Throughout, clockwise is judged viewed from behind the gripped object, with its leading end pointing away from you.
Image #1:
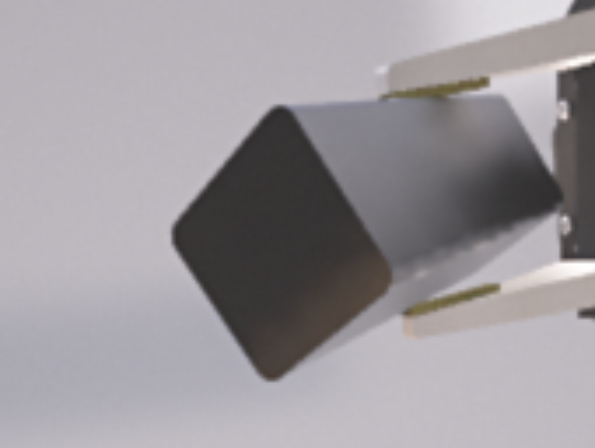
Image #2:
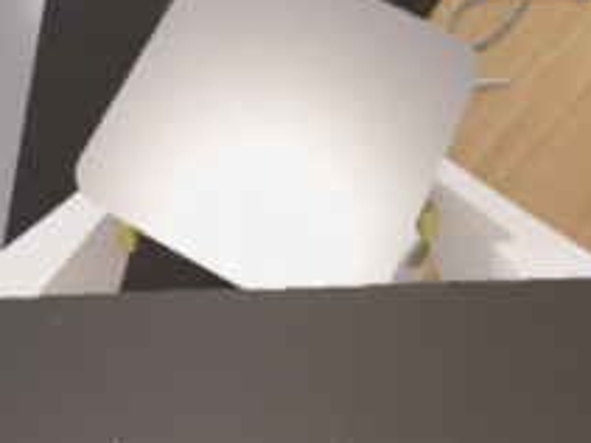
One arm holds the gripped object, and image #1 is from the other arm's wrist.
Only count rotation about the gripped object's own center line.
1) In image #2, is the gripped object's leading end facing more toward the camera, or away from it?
away
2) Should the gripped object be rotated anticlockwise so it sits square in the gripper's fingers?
yes
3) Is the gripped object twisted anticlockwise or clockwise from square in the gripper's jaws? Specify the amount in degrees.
29° clockwise
